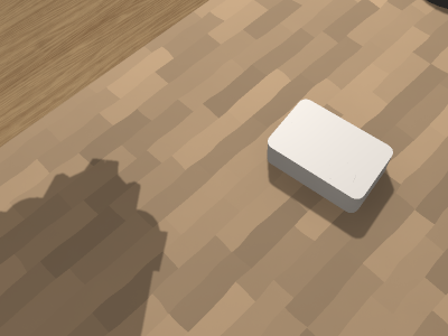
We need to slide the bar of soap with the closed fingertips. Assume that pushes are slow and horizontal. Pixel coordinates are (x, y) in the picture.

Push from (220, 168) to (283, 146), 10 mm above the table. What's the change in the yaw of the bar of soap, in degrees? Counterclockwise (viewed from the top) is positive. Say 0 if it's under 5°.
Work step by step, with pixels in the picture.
In the picture, it goes mostly right.
The center of mass is at (328, 154).
The push's line passes above the center of mass.
Pushing right, above the center of mass, turns it clockwise.
Answer: -22
